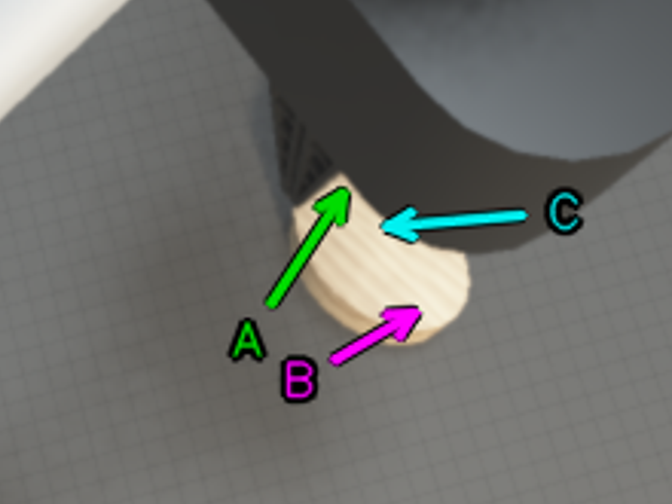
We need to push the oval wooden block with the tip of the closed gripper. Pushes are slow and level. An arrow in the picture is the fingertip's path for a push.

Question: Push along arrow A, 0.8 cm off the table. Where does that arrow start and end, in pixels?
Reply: From [271, 303] to [343, 193]

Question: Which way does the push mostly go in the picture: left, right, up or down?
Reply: up

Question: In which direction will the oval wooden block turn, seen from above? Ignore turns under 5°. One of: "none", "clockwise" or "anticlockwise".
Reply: clockwise
